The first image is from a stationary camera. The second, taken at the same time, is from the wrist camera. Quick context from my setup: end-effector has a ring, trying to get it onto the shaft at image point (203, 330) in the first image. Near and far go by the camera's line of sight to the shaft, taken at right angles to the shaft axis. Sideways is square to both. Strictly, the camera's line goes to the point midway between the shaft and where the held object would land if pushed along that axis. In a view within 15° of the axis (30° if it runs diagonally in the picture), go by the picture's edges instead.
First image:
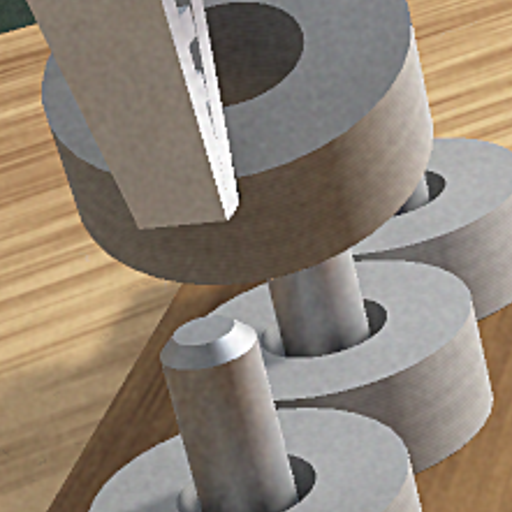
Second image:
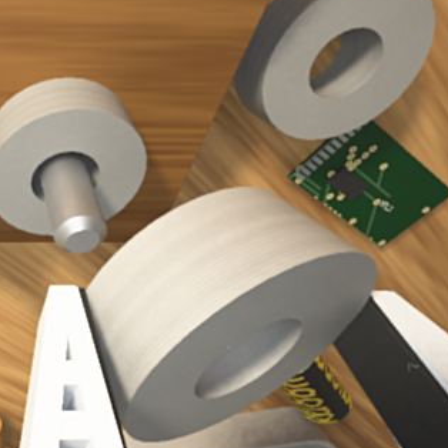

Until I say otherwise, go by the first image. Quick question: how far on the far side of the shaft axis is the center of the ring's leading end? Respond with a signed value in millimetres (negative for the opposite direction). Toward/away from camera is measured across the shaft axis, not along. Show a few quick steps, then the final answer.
The first image: leading end at (251, 157), shaft at (203, 330)
The second image: leading end at (176, 289), shaft at (82, 241)
Let g be the gap along the axis, d the offset away from the first image's camera, and s the offset to the right in the first image
s ≈ 9.4 mm
In the first image it looks 15.8 mm out along the axis: 0.91 g + 0.41 d - 0.01 s = 15.8
In the second image it looks 11.6 mm across the axis (right is positive): -1.0 d + 0.03 s = 11.6
Solving: g = 22.6 mm, d = -11.3 mm
So: -11.3

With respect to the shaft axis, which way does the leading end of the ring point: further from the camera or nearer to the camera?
Further

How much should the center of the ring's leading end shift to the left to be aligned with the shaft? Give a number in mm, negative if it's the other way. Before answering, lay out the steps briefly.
Leading end at (251, 157), shaft at (203, 330)
Gap along the axis ≈ 22.6 mm
Pushed straight on, it lands at (299, 351)
Its miss has a component of 87.5 px to the right
Scale that way ≈ 9.34 px/mm
Offset = 87.5 / 9.34 = 9.4 mm
So: 9.4
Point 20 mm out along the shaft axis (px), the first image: (160, 165)
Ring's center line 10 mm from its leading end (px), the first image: (231, 84)
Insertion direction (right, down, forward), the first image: [0.27, 0.88, 0.38]
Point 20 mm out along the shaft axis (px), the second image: (105, 322)
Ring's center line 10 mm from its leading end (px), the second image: (225, 338)
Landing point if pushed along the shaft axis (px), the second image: (135, 194)
